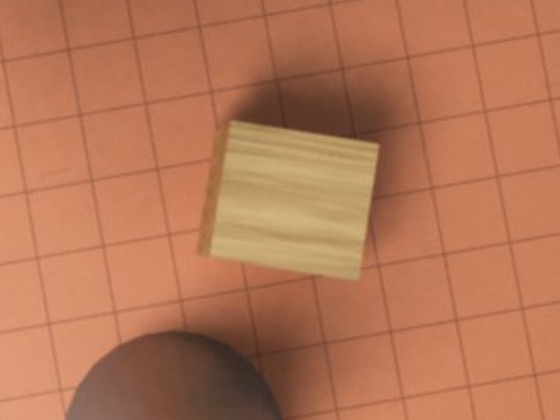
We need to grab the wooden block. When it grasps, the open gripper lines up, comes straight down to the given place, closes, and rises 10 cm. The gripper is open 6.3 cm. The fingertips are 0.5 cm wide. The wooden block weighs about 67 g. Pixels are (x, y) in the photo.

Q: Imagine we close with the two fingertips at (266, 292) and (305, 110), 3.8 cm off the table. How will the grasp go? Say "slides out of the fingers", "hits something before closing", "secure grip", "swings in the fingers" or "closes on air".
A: secure grip
